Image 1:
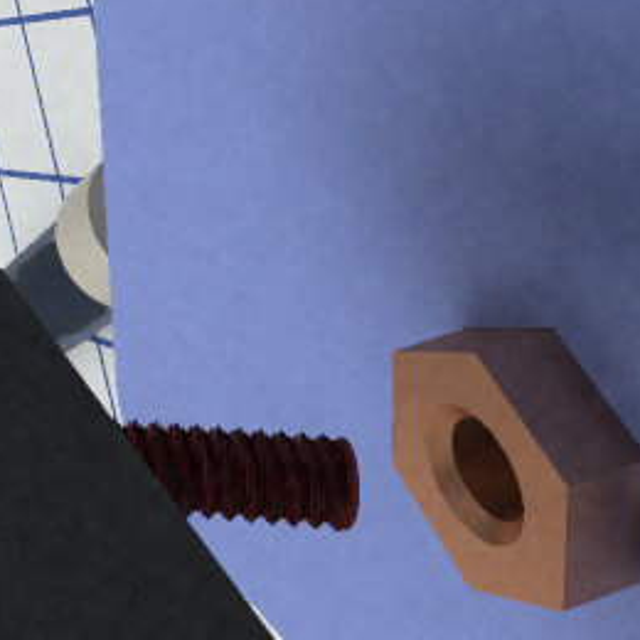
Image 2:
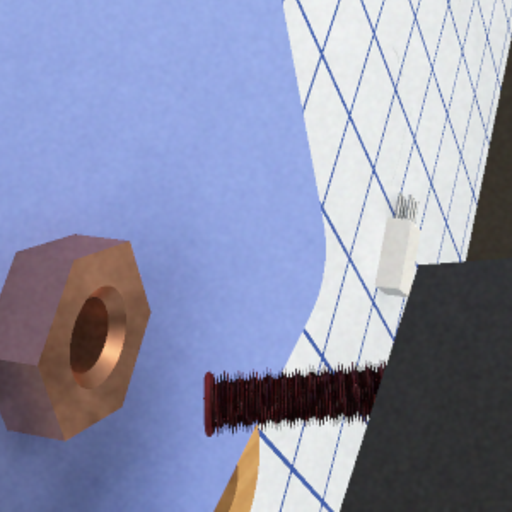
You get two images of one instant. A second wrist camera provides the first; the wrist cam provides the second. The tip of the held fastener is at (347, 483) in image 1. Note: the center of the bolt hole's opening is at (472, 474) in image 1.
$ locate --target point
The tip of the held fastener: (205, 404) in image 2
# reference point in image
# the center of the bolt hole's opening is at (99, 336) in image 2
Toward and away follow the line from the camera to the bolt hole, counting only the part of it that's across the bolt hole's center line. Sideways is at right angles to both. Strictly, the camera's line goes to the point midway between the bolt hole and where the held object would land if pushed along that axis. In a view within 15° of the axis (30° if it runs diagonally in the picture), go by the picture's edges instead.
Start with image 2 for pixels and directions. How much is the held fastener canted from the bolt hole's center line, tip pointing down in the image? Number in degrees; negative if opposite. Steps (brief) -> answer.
Tip at (205, 404)
10 mm back along its center line: (334, 394)
If it were straight, that would be at (325, 424)
The difference has a component of 30.5 px up in the image
At about 13.9 px/mm, that's 30.5 / 13.9 = 2.2 mm
Its rear end leans asin(2.2 / 10) = 13° that way, so its tip points down in the image
Answer: 13

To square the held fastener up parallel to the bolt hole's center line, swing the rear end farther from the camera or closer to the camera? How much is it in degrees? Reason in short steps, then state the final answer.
If it were straight, the held fastener would be seen about 65° from end-on
It's seen about 86° from end-on
Its rear end leans 86 - 65 = 21° farther from the camera, so its tip points closer to the camera
Answer: 21° closer

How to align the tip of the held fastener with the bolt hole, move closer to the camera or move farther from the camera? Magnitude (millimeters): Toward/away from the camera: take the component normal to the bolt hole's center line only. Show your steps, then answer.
Image 2: tip at (205, 404), bolt hole at (99, 336)
Image 1: tip at (347, 483), bolt hole at (472, 474)
Let g be the gap along the axis, d the offset away from image 2's camera, and s the offset downward in image 2
s ≈ 3.7 mm
In image 2 it looks 9.1 mm out along the axis: 0.86 g + 0.51 d - 0.01 s = 9.1
In image 1 it looks -1.5 mm across the axis (down is positive): -1.0 d + 0.09 s = -1.5
Solving: g = 9.5 mm, d = 1.8 mm
Answer: 1.8 mm closer
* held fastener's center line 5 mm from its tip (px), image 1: (252, 475)
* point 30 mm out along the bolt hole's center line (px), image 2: (461, 392)
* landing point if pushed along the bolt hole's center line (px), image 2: (99, 386)
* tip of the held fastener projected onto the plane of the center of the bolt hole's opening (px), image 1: (494, 434)
